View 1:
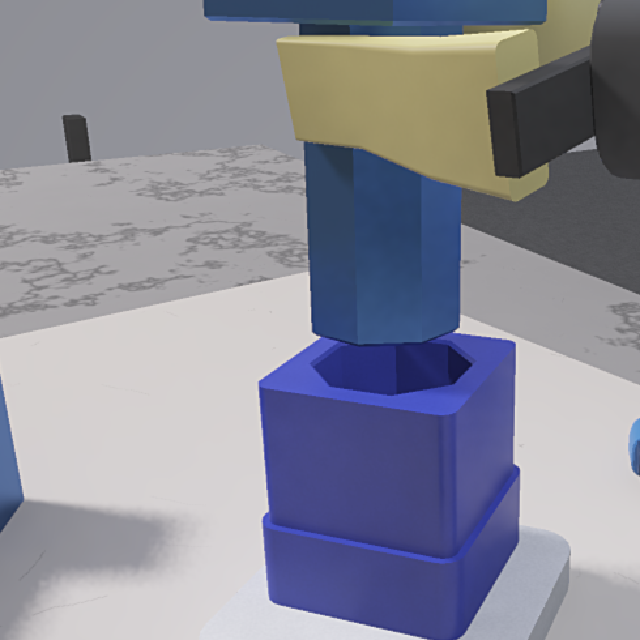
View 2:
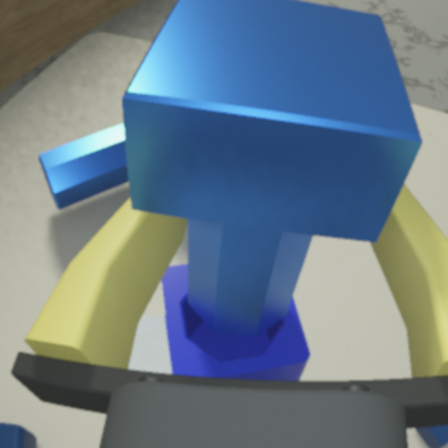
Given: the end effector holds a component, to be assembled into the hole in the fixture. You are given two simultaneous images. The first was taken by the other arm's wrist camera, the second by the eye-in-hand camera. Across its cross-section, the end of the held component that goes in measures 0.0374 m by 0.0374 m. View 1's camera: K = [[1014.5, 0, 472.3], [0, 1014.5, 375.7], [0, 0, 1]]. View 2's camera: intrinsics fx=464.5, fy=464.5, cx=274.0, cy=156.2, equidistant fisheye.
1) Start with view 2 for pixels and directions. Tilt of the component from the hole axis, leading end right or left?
Left
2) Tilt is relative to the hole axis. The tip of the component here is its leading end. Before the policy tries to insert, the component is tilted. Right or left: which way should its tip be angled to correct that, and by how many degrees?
Right, 3 degrees
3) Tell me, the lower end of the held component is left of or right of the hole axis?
Right
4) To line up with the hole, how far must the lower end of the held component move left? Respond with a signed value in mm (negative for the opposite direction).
2
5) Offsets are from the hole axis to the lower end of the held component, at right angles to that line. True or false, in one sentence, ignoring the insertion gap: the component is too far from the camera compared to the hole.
True, it is too far from the camera.
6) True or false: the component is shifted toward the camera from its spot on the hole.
False
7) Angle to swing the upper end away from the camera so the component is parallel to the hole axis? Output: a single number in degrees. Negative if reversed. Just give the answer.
-1
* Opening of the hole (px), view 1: (393, 362)
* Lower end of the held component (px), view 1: (384, 325)
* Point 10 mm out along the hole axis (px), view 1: (392, 325)
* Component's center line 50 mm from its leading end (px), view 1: (381, 128)
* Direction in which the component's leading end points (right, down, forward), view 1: [-0.01, 0.94, 0.34]
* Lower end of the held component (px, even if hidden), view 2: (238, 293)
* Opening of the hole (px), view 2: (231, 313)
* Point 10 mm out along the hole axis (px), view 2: (232, 300)
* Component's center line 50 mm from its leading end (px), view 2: (252, 208)
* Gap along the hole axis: 9 mm
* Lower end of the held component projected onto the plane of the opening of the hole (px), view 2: (237, 304)
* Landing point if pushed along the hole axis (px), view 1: (385, 356)
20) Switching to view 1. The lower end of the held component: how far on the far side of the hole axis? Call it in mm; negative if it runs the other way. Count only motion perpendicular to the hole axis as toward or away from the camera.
4
